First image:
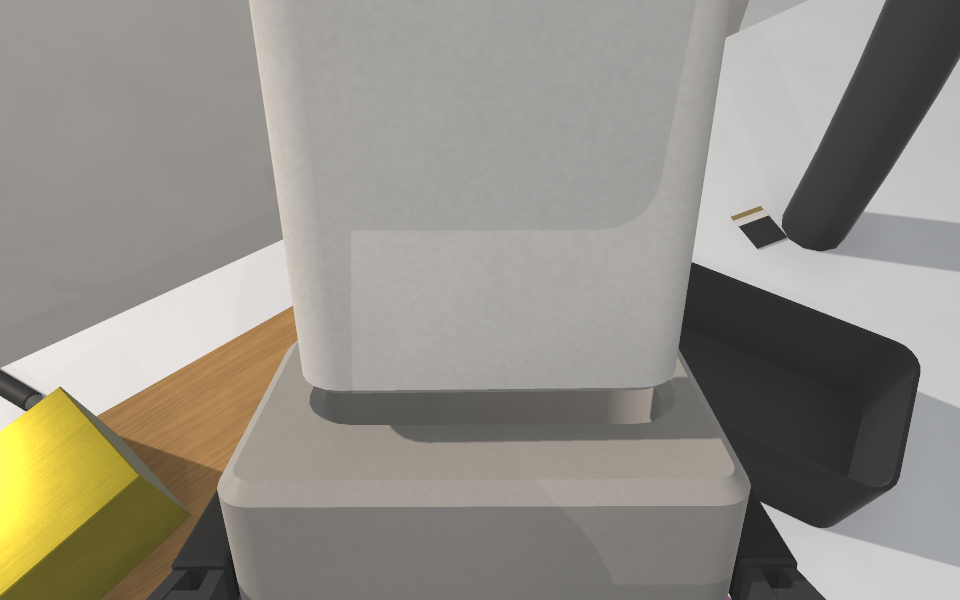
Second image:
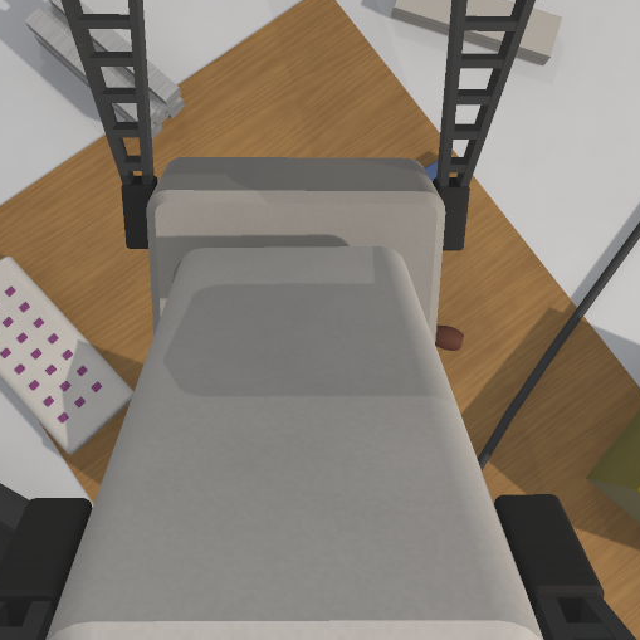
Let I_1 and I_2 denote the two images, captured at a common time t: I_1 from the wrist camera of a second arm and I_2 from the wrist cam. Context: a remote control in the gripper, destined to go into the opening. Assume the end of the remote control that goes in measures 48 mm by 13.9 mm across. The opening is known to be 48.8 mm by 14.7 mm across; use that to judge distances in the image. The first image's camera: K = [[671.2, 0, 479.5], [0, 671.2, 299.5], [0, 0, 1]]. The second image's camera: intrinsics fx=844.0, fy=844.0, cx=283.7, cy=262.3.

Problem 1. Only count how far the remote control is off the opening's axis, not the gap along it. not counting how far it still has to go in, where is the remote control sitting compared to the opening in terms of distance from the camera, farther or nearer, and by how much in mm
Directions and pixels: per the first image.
nearer, 5.9 mm
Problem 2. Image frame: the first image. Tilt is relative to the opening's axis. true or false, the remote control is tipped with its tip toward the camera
false
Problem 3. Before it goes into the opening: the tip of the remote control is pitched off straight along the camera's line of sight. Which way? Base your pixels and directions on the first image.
Away from the lens
